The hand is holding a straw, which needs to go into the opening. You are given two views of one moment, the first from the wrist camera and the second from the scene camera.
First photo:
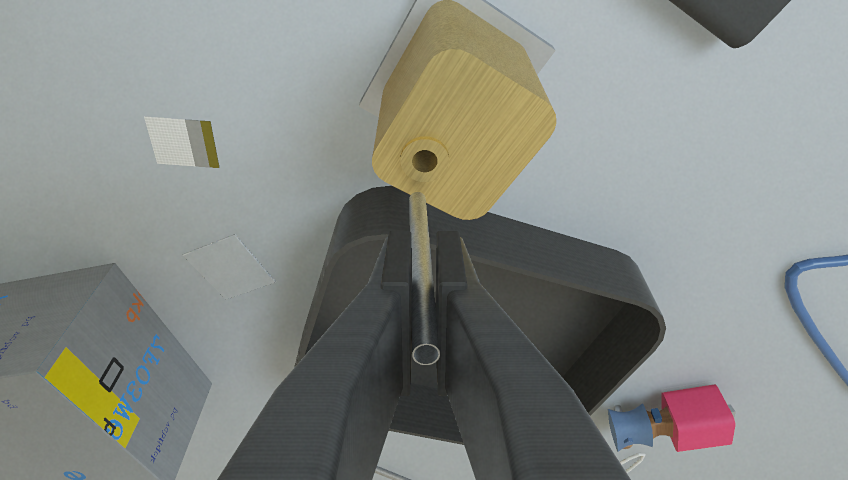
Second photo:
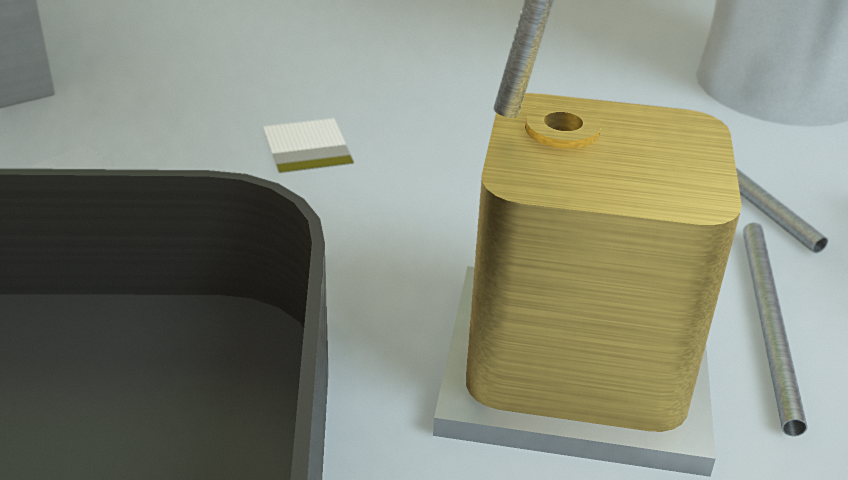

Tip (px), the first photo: (417, 199)
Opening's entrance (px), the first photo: (424, 161)
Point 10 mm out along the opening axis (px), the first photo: (424, 179)
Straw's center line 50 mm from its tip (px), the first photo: (422, 291)
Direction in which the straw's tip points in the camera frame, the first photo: [-0.03, -0.47, 0.88]
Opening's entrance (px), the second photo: (563, 121)
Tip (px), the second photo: (506, 111)
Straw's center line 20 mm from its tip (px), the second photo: (535, 12)
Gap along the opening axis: 3.0 mm
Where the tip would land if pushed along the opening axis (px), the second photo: (504, 125)
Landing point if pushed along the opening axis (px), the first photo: (417, 193)

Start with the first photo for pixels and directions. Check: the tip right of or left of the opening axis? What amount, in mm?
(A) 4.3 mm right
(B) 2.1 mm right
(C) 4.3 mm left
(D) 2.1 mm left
D

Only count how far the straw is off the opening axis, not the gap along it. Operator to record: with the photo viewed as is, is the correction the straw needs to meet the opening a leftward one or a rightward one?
Rightward

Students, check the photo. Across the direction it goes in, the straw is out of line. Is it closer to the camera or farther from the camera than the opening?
Farther

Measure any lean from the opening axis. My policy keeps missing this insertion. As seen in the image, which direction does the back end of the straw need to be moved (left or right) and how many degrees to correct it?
Left, 1.8 degrees

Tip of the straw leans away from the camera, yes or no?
Yes

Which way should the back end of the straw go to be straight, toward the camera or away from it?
Away from the camera, by 10.7°.
